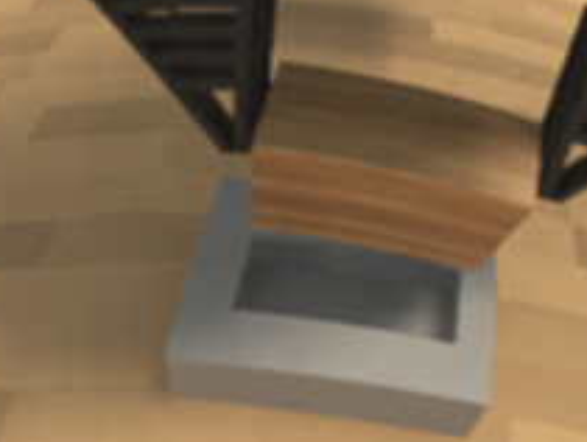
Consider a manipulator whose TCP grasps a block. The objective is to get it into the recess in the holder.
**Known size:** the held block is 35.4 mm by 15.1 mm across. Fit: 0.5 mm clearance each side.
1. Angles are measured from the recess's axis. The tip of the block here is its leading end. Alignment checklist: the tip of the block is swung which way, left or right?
left

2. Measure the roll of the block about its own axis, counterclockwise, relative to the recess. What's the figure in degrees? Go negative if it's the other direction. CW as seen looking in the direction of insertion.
0.0

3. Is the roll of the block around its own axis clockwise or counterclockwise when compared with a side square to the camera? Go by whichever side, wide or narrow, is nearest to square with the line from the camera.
counterclockwise

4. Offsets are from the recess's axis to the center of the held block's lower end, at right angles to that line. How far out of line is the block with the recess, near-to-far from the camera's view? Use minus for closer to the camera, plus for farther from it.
+8 mm

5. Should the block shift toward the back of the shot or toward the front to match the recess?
Toward the front

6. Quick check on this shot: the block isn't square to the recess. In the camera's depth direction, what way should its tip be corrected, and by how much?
Toward the camera, 15.7°

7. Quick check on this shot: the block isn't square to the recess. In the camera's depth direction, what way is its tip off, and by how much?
Away from the camera, 15.7°
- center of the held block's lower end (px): (373, 206)
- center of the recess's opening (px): (351, 286)
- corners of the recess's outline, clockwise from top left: (252, 237), (461, 271), (456, 344), (232, 309)
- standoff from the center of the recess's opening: 12 mm
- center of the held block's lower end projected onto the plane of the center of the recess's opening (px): (362, 251)
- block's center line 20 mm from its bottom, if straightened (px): (397, 113)
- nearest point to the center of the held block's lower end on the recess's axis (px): (361, 241)
